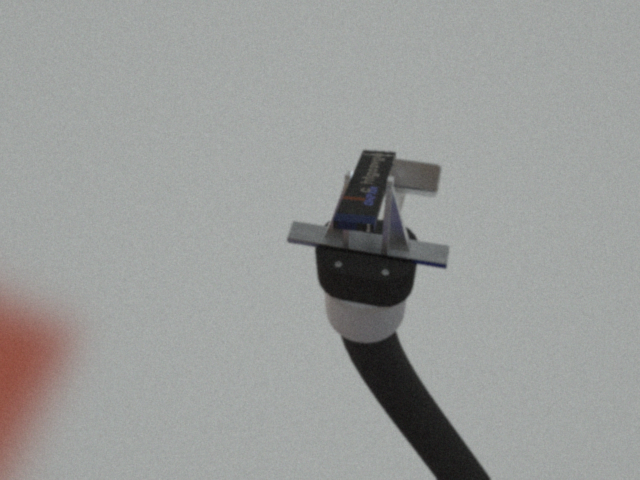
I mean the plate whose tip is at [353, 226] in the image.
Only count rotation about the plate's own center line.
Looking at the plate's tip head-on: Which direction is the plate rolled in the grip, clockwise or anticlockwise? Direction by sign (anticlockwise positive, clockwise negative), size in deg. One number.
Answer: +4

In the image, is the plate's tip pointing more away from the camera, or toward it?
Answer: toward

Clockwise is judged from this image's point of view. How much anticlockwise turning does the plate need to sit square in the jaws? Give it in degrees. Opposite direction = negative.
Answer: -4

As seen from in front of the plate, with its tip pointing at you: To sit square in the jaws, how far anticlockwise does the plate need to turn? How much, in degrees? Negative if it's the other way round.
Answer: -4
